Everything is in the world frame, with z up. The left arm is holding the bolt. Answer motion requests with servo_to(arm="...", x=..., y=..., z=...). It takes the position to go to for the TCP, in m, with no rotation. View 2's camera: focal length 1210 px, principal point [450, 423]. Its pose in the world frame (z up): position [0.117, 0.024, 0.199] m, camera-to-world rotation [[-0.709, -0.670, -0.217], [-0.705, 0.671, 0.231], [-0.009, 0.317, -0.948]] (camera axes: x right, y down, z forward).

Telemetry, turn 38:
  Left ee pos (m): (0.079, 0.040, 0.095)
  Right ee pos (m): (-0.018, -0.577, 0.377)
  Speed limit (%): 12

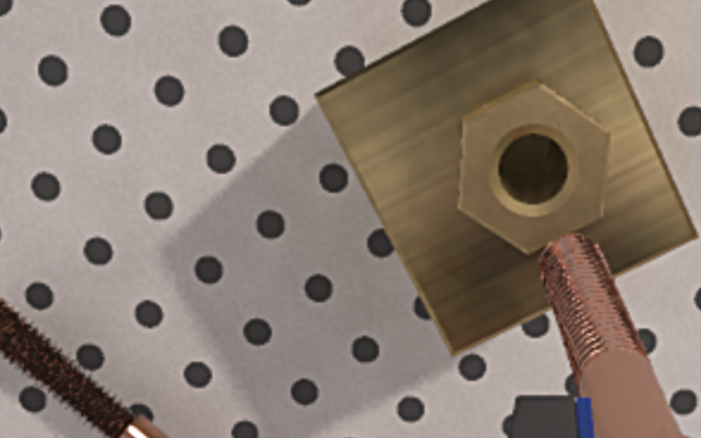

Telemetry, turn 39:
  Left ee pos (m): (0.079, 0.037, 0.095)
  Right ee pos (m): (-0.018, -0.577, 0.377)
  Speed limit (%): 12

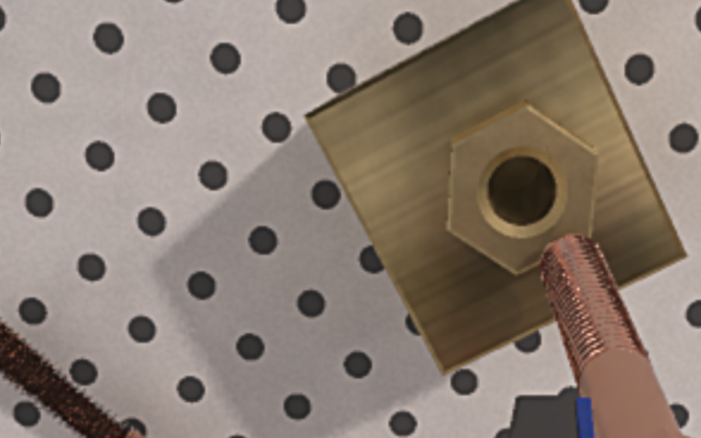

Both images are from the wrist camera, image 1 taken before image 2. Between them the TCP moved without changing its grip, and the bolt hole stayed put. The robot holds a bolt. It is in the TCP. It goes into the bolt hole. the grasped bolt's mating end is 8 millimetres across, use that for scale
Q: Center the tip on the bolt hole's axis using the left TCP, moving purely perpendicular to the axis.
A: servo_to(arm="left", x=0.089, y=0.035, z=0.095)
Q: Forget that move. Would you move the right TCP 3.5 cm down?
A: servo_to(arm="right", x=-0.018, y=-0.577, z=0.342)
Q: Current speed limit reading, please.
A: 12%
